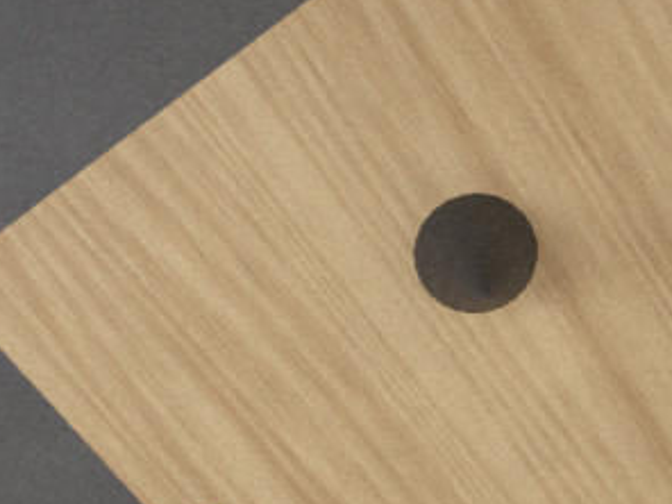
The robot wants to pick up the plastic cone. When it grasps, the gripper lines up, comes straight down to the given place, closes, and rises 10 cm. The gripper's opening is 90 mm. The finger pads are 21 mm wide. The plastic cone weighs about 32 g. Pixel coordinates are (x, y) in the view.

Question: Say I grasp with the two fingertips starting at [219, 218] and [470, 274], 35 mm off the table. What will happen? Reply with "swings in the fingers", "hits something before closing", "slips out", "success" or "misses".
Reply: hits something before closing
